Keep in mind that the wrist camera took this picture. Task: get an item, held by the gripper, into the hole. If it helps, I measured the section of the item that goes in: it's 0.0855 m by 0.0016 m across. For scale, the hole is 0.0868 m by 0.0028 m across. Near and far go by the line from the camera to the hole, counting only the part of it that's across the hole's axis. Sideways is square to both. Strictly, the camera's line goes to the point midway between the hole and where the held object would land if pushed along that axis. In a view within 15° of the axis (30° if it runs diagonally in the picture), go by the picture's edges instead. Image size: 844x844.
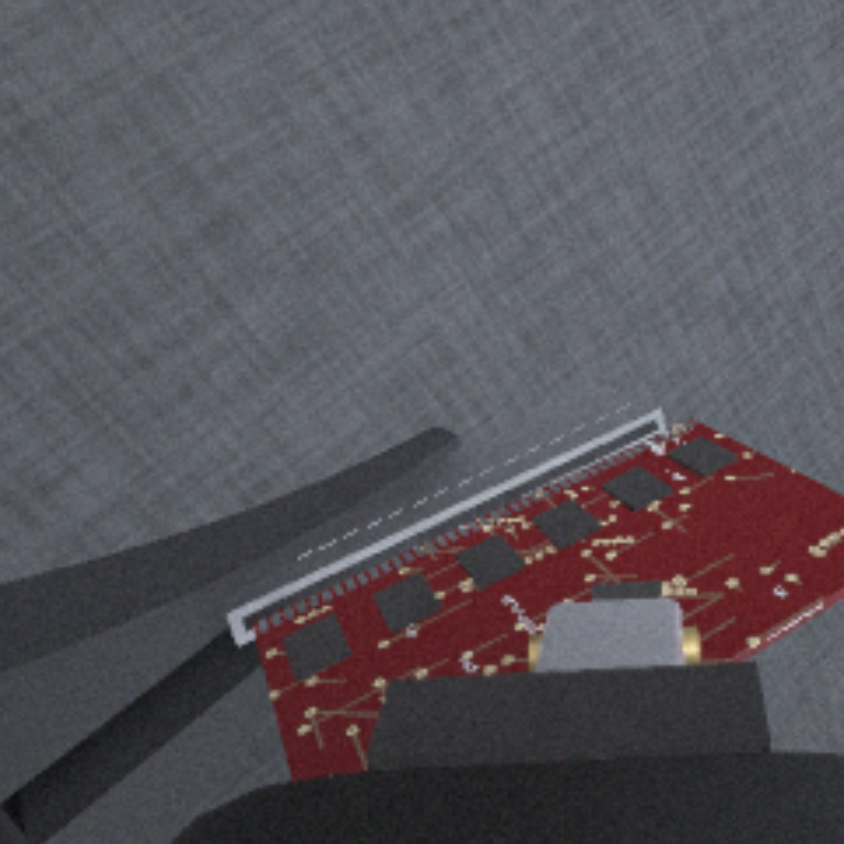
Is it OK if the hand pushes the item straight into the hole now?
Not yet. Tilt the item's tail end 4 degrees up in the image and 4 degrees farther from the camera, pivoting on its leading end. Shift the item 1.9 mm down in the image and 2.8 mm farther from the camera. Then push it straight in.

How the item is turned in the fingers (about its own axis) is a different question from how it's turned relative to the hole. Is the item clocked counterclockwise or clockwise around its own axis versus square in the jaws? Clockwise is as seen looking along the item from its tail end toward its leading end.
Counterclockwise
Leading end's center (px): [497, 512]
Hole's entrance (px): [478, 511]
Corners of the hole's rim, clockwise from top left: [246, 615], [653, 419], [655, 431], [251, 629]
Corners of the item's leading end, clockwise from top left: [264, 617], [682, 422], [683, 429], [268, 625]
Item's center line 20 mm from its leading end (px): [542, 558]
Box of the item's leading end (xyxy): [264, 422, 683, 625]
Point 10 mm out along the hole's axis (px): [502, 530]
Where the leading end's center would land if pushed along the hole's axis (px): [474, 495]
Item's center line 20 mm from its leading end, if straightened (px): [553, 555]
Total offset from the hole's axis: 3.3 mm
